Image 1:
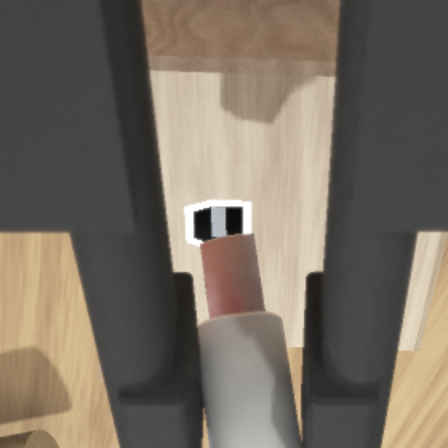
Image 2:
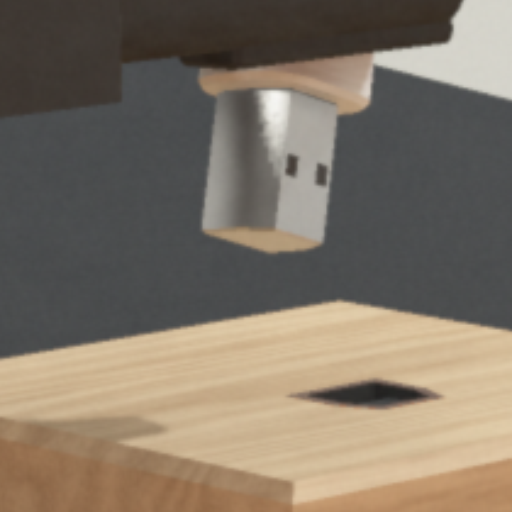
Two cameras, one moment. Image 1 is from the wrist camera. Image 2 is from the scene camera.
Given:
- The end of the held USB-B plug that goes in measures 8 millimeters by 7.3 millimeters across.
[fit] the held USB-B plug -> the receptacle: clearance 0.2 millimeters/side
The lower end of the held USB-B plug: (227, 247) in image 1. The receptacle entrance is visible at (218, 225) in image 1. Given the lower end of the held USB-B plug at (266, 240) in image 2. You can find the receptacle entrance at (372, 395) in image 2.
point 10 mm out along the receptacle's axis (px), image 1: (214, 274)
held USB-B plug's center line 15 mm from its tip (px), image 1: (241, 350)
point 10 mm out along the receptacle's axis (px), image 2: (372, 277)
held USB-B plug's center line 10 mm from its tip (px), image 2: (280, 122)
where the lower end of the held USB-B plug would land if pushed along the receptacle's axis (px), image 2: (267, 408)
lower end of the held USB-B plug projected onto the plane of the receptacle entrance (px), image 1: (231, 177)

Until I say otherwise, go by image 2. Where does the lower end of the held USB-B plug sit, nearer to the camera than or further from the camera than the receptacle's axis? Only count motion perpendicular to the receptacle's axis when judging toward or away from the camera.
nearer

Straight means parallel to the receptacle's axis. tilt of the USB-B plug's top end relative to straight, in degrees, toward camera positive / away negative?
-20°

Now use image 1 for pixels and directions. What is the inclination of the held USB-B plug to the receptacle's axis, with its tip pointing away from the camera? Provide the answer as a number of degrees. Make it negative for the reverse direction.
-18

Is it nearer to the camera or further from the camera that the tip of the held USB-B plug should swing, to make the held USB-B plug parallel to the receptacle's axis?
further

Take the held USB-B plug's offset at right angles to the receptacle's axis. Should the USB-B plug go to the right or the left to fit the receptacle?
It should go to the left.

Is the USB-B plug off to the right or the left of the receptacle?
It's off to the right.
